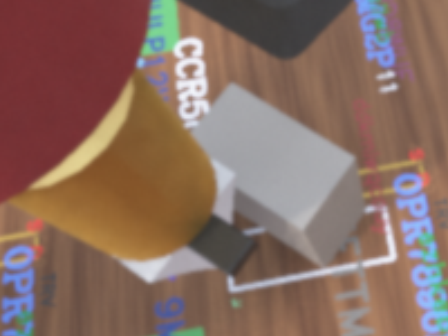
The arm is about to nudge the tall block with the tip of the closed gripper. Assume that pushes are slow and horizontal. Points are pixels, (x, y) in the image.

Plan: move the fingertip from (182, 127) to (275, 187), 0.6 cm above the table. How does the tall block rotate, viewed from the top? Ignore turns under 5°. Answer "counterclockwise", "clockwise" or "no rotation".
no rotation
